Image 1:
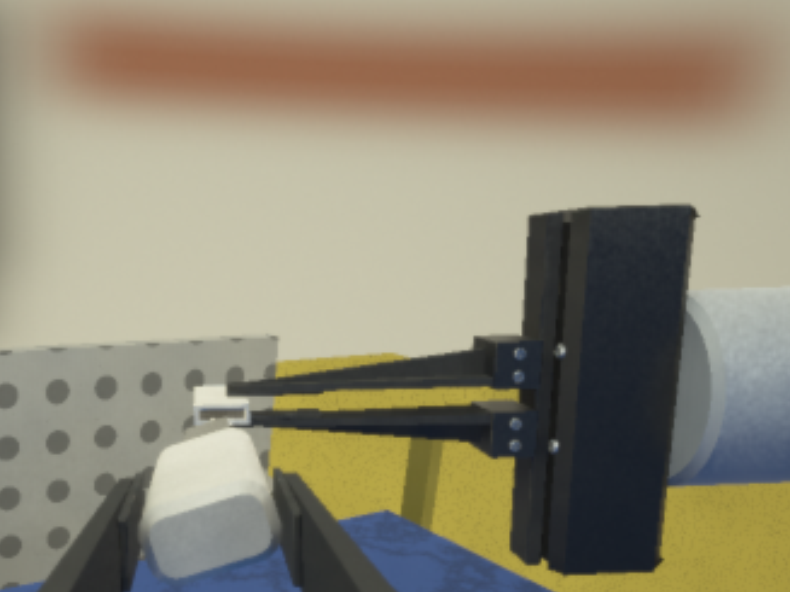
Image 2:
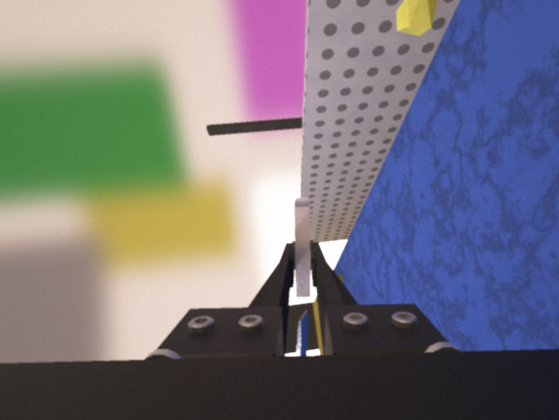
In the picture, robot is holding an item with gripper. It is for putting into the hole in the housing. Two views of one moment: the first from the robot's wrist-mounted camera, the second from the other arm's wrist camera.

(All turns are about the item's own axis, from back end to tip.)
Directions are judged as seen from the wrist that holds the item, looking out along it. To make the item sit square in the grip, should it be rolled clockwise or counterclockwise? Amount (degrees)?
16 degrees clockwise
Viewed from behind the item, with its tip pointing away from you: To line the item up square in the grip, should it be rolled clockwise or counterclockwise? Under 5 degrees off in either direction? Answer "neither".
Clockwise
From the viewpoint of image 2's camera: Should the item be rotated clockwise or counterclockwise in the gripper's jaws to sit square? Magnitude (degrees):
16 degrees counterclockwise
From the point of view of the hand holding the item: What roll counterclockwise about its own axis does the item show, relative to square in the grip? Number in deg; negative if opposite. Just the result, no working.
16
